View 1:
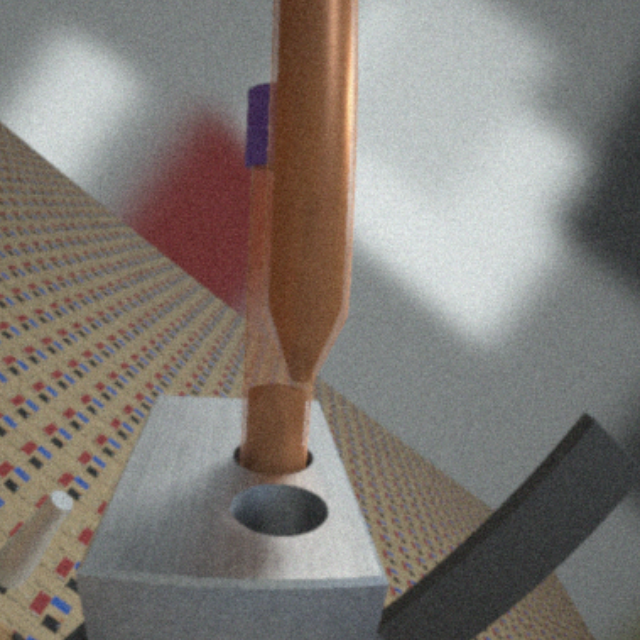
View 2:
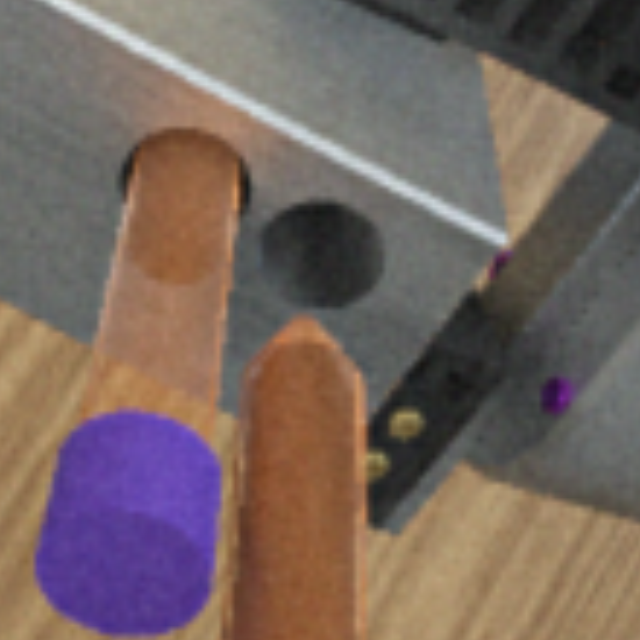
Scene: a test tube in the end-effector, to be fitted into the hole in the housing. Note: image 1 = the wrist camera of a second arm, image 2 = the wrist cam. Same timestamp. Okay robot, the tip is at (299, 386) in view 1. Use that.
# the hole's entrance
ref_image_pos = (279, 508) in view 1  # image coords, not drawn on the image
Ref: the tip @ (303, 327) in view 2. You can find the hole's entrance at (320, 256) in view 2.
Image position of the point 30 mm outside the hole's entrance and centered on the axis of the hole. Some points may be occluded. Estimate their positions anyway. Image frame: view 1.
(296, 265)
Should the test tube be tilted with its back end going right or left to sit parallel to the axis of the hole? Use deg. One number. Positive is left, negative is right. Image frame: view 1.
0
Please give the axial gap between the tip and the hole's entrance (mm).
16
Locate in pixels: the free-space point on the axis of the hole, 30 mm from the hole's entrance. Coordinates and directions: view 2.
(316, 457)
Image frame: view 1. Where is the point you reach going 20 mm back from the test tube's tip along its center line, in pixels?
(309, 214)
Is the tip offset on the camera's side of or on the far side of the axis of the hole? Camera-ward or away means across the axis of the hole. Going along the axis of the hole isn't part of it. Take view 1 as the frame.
Far side
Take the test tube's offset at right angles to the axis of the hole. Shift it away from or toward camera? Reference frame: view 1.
Toward
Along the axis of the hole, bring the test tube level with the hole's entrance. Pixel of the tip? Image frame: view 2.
(307, 233)
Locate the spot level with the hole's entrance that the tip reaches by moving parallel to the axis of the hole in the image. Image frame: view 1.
(290, 498)
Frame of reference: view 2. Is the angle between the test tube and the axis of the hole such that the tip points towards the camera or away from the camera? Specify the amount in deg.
0°
